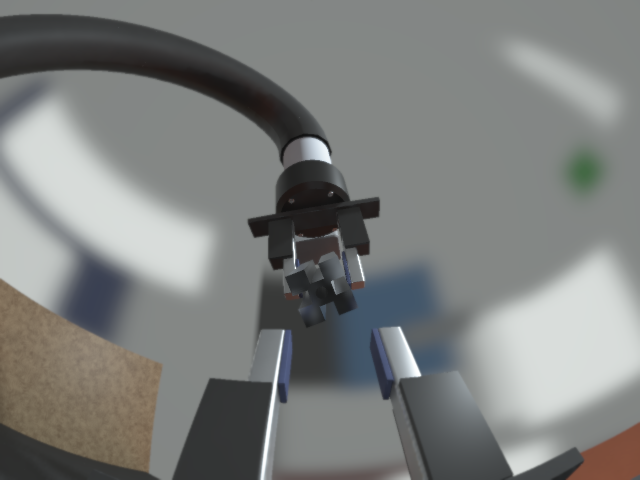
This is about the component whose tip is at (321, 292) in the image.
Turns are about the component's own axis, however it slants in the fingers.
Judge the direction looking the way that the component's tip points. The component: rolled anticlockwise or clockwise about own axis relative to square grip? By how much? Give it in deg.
clockwise, 13°

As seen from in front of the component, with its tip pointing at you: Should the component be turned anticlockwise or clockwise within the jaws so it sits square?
clockwise

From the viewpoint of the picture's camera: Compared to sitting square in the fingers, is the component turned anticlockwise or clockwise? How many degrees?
anticlockwise, 13°

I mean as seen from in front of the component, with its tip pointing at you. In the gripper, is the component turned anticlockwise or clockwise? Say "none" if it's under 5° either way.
anticlockwise
